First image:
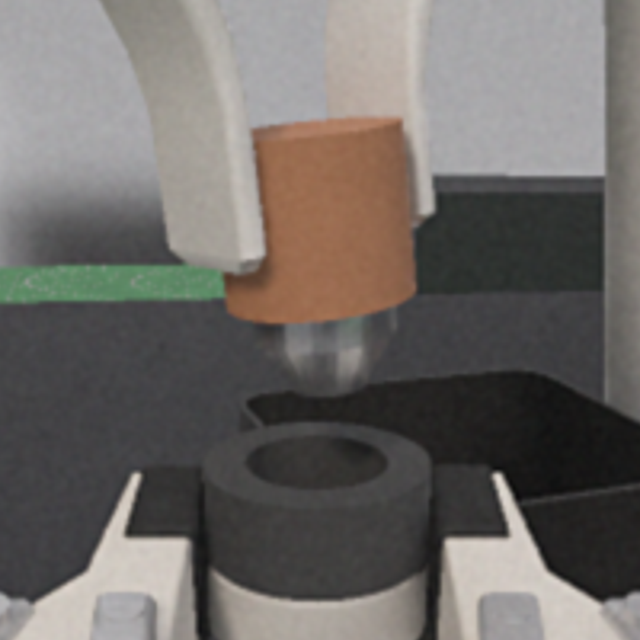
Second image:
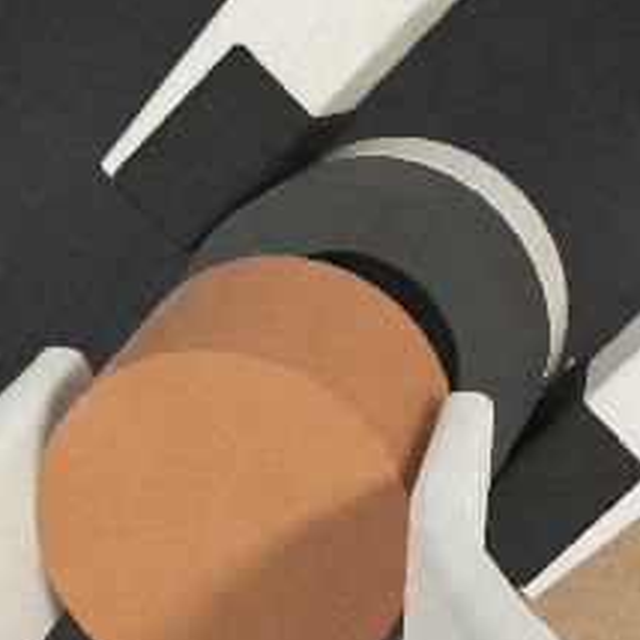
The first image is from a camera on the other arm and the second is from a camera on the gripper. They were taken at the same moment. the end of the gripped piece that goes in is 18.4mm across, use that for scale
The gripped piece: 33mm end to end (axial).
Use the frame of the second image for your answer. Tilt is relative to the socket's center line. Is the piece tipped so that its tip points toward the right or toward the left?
Its tip points toward the left.
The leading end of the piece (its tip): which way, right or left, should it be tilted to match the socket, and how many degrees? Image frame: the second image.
Right, 5°
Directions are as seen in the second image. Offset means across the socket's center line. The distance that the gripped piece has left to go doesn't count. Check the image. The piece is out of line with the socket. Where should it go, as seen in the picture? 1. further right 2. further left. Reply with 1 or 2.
2
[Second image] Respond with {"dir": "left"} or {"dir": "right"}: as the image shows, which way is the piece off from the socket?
{"dir": "right"}
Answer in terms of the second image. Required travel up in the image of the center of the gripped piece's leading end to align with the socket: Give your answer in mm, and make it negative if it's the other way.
-3.4
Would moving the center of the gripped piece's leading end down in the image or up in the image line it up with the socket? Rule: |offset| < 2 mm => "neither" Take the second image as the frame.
Down
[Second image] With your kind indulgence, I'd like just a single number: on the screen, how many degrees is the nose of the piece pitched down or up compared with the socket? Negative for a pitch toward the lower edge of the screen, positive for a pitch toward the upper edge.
+3°
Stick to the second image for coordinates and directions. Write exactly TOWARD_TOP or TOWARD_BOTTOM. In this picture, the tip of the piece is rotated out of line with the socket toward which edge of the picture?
TOWARD_TOP
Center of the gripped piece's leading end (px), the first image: (330, 384)
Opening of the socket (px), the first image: (317, 460)
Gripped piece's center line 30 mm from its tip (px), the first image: (305, 150)
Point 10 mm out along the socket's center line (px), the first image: (317, 391)
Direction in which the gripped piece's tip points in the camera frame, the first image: [0.10, 0.95, 0.31]
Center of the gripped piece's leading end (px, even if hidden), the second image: (318, 365)
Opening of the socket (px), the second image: (345, 367)
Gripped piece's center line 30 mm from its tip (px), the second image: (233, 518)
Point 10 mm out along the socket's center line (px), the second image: (314, 400)
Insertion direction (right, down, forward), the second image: [0.15, -0.41, 0.90]
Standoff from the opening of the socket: 12.0 mm
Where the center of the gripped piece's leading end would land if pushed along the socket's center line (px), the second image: (356, 328)
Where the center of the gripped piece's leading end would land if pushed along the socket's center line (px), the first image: (329, 469)
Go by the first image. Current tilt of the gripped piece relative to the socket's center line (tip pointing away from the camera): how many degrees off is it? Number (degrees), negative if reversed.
1
